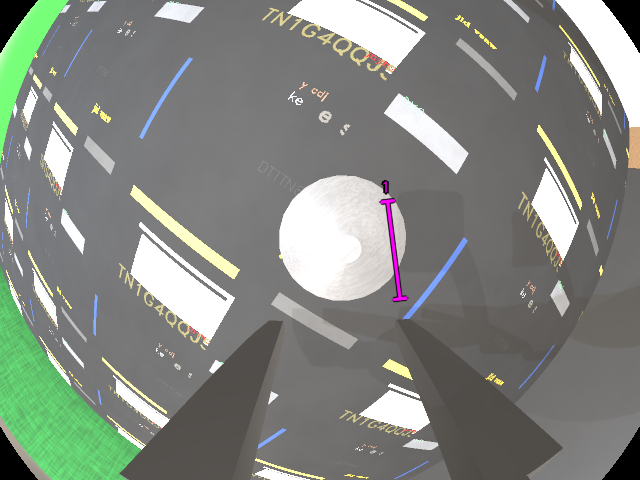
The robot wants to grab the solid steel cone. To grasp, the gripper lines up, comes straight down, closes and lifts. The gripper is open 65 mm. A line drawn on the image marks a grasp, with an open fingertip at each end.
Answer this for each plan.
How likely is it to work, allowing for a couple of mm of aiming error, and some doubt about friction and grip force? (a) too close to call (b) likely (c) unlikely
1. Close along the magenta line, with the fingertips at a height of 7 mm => c
